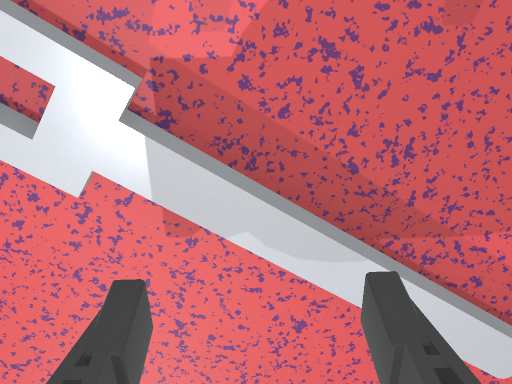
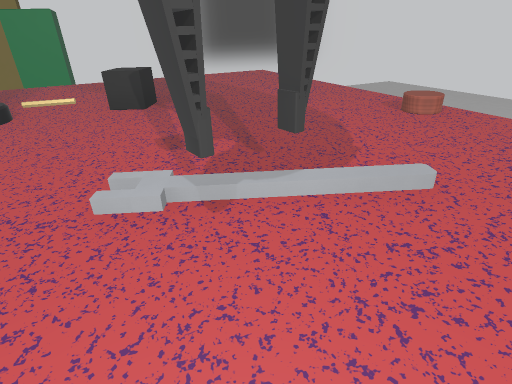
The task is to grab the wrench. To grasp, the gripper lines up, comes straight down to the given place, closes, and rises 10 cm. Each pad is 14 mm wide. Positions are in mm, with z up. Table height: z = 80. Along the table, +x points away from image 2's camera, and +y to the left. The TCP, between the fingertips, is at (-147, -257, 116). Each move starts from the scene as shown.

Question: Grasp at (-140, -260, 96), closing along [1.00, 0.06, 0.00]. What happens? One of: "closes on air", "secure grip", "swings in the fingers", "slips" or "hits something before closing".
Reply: closes on air

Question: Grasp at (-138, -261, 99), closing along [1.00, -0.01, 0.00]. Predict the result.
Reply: The fingers miss it, and close on air.
